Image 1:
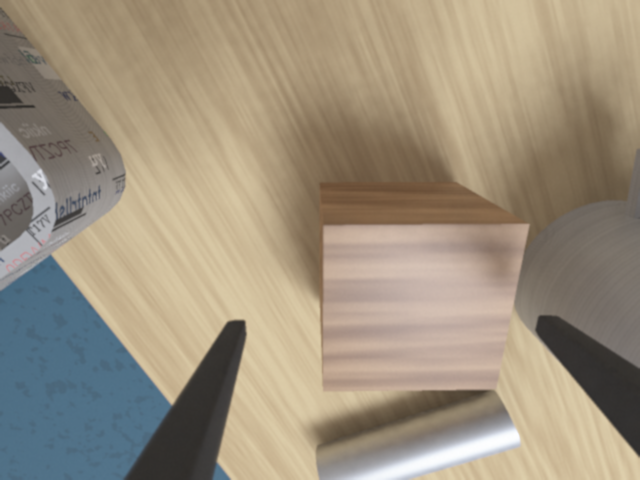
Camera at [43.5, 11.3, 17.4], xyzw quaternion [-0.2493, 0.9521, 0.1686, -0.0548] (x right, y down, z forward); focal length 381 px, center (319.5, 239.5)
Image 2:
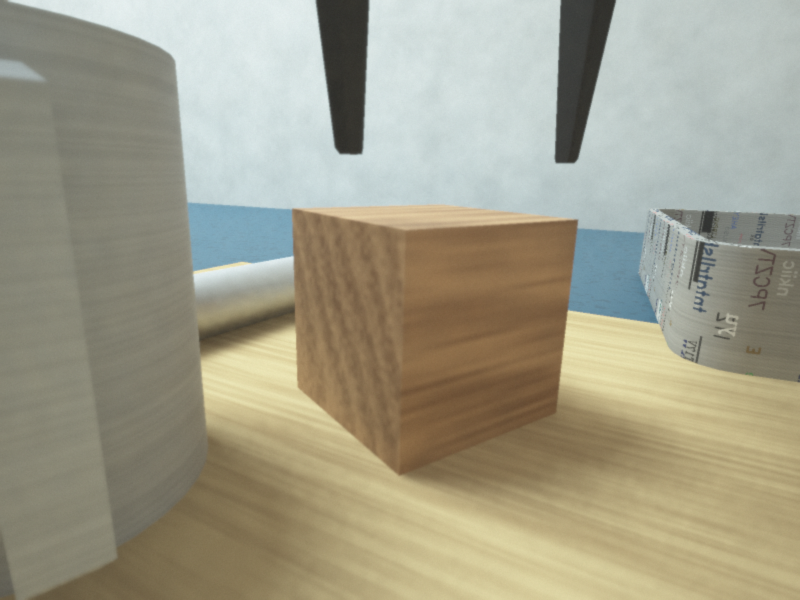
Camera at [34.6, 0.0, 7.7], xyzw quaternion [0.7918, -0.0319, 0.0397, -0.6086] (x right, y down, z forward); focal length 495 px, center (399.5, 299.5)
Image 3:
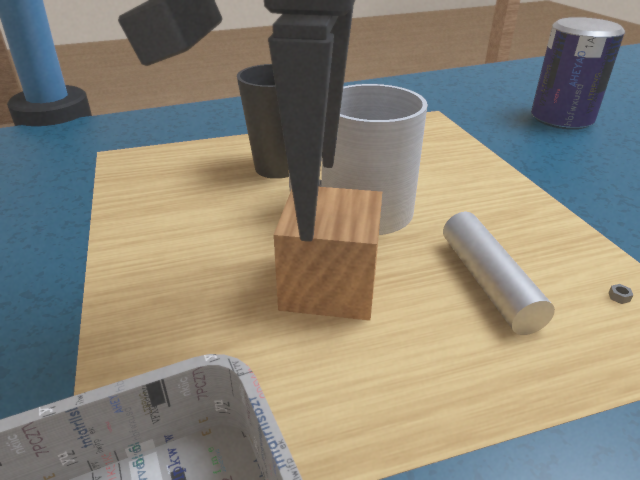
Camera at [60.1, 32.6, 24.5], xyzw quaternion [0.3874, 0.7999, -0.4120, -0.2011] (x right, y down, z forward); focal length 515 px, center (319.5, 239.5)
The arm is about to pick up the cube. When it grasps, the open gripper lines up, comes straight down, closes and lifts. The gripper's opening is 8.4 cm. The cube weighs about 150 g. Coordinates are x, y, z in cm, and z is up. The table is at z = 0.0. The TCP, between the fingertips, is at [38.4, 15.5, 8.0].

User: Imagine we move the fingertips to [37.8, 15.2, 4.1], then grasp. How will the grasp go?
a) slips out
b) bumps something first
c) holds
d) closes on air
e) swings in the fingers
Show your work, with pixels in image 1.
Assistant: Open fingertips: [281, 272] and [497, 269]
Their height above the table: 4.1 cm
Way in: clear.
The fingers overlap it by 2.3 cm from their tips.
Width at the pads: 6.2 cm
Once gripped, the pads press on it head-on.
Weight: about 150 g
Center of mass: [397, 273], 0.6 cm horizontally from the middle of where it's gripped
The pads can hold that.
Answer: c

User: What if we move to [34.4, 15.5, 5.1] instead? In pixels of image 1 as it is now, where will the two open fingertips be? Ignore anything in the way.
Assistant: [356, 328] and [575, 325]
